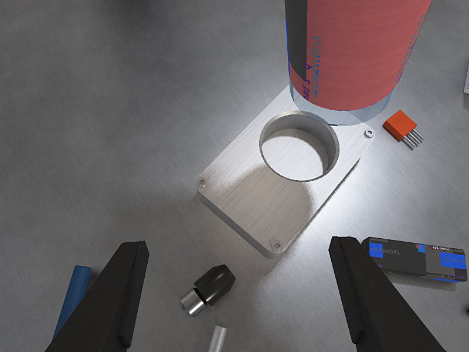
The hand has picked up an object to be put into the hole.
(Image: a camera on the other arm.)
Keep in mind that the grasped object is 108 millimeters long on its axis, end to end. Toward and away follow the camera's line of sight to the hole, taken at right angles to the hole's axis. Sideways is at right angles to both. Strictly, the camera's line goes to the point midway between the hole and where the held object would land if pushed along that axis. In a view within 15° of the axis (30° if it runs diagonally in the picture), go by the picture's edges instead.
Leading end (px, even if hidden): (340, 84)
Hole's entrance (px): (299, 144)
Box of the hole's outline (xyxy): [261, 112, 336, 179]
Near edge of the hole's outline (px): (285, 175)
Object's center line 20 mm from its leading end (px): (345, 55)
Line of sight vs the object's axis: 37.0 degrees
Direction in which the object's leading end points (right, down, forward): [0.18, 0.38, 0.91]
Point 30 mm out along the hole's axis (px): (308, 121)
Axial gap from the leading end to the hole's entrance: 75.2 mm
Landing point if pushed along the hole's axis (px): (307, 154)
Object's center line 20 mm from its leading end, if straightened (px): (354, 54)
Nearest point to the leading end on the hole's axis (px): (328, 71)
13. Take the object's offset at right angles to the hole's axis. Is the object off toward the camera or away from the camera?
toward the camera
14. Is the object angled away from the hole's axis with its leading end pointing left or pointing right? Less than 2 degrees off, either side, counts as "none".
Right
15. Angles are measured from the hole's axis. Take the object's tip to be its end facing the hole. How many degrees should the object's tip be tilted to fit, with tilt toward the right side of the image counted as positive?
-10.0°
